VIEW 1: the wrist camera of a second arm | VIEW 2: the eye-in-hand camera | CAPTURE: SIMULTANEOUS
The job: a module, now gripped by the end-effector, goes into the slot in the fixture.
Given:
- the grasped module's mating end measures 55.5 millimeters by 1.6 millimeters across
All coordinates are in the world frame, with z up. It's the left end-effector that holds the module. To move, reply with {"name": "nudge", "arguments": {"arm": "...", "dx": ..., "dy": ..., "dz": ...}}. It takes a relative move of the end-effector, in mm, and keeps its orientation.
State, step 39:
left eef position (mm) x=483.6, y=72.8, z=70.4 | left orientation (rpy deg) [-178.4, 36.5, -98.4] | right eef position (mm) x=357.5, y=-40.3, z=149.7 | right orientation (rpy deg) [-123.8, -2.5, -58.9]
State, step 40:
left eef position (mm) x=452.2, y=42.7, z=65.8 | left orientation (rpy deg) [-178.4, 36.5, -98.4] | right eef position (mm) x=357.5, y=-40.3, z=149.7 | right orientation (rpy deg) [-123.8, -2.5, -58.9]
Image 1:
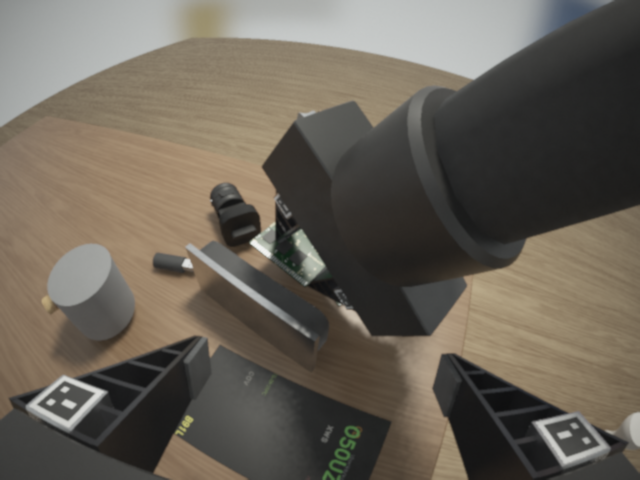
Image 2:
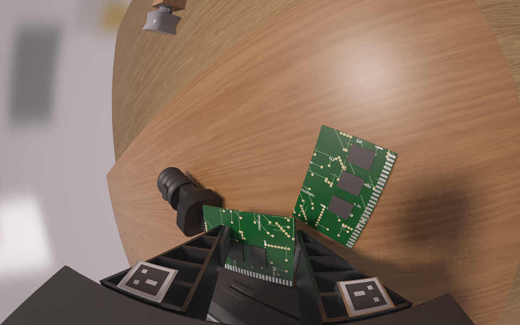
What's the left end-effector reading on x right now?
452.2 mm
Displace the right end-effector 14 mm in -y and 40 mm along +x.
{"name": "nudge", "arguments": {"arm": "right", "dx": 40.0, "dy": -14.0, "dz": 0.0}}
